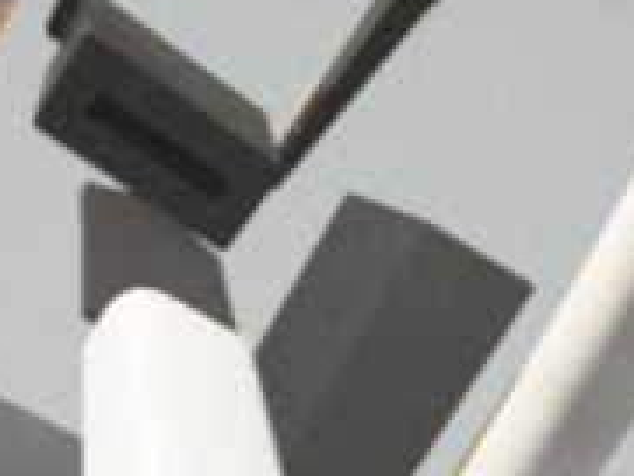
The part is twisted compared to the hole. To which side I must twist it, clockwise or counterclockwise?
Clockwise

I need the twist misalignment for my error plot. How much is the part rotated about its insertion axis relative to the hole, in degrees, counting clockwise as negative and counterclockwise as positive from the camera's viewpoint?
3°

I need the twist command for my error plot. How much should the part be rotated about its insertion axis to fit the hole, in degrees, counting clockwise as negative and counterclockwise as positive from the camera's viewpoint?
-3°

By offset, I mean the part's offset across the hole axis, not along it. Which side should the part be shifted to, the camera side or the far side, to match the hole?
The camera side, 5 mm.

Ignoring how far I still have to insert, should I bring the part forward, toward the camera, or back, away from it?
I should bring it forward.

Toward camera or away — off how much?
5 mm away from the camera.

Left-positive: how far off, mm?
2 mm

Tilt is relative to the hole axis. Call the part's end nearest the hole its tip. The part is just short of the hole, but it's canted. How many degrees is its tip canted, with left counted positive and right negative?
+2°

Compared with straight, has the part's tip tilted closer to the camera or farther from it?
Closer to the camera.

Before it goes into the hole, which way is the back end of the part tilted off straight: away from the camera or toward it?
The back end is tilted 2° away from the camera.
